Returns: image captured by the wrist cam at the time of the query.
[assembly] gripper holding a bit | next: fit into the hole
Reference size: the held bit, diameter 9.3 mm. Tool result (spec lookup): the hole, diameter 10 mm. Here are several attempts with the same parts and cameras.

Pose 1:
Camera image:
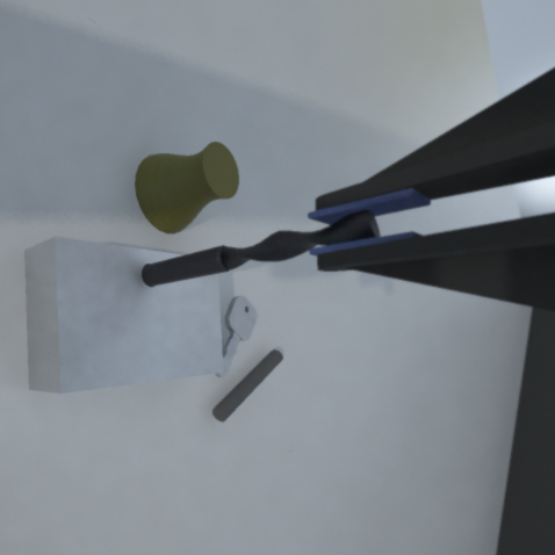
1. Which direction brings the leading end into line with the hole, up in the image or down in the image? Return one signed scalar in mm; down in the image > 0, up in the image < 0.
-0.1

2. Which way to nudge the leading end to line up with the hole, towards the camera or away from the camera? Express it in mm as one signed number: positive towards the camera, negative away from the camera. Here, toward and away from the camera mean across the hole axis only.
+0.1

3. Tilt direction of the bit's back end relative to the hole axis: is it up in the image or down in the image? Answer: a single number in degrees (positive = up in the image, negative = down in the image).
0
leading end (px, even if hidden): [151, 275]
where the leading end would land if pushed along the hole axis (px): [150, 275]

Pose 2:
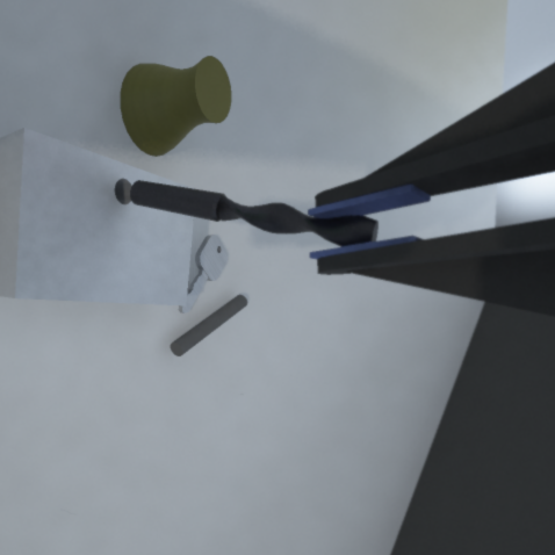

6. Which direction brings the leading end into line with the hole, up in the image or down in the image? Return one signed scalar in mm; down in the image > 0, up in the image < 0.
-1.0

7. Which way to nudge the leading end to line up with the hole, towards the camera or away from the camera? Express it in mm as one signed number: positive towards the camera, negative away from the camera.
+1.5

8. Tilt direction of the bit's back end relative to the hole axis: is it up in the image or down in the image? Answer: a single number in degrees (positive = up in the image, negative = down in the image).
-13
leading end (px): [136, 192]
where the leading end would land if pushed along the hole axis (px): [127, 193]

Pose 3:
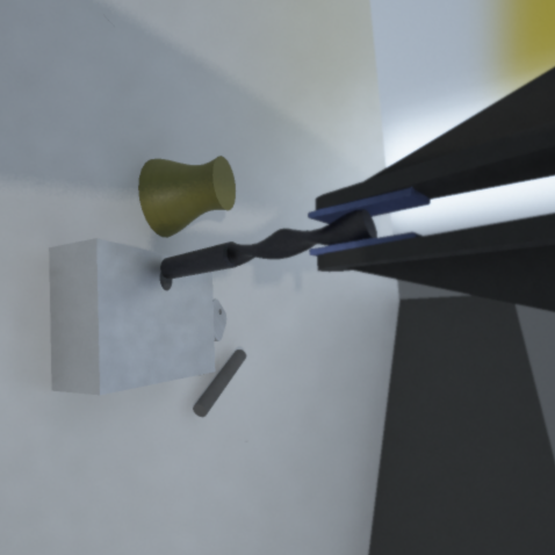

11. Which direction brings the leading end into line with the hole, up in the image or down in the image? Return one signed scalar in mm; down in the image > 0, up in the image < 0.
+4.4

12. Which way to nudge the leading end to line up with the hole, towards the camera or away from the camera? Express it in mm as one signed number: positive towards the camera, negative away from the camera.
0.0

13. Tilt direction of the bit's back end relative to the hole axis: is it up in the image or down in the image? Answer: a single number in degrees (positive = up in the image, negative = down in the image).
+3
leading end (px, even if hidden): [167, 268]
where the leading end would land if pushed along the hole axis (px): [165, 269]
